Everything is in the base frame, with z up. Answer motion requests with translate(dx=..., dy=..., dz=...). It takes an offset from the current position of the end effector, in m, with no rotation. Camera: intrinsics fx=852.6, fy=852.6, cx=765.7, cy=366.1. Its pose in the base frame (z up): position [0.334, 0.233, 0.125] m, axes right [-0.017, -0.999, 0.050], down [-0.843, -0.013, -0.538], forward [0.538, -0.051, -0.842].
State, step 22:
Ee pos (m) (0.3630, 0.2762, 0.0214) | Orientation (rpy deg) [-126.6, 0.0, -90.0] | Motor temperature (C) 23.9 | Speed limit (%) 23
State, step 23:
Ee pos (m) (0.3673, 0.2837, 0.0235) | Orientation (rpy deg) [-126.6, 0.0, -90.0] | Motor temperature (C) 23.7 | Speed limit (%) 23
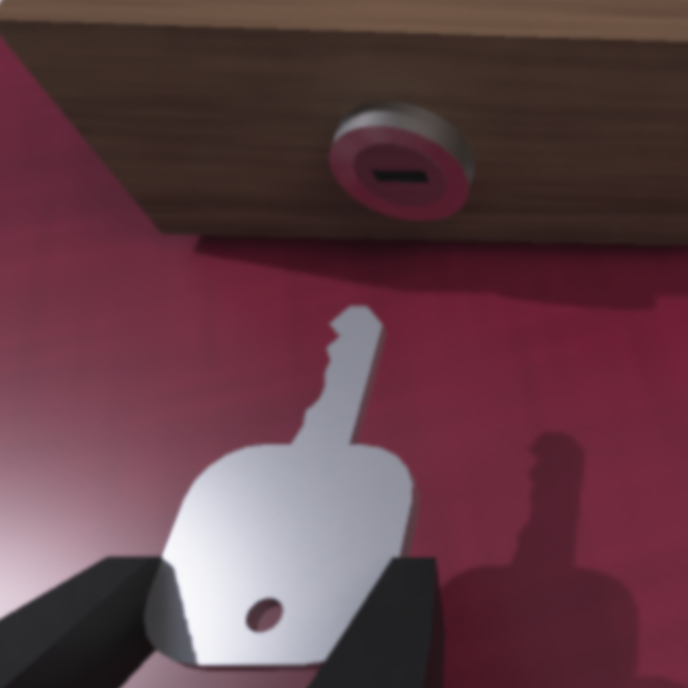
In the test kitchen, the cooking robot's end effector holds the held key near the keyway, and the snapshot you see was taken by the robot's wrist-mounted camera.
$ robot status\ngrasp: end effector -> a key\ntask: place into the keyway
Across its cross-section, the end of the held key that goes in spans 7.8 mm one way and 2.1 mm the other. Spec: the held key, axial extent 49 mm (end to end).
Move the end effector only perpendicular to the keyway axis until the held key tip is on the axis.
translate(dx=0.0000, dy=0.0000, dz=0.0000)
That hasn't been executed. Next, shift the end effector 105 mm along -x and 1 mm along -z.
translate(dx=-0.1050, dy=0.0000, dz=-0.0010)
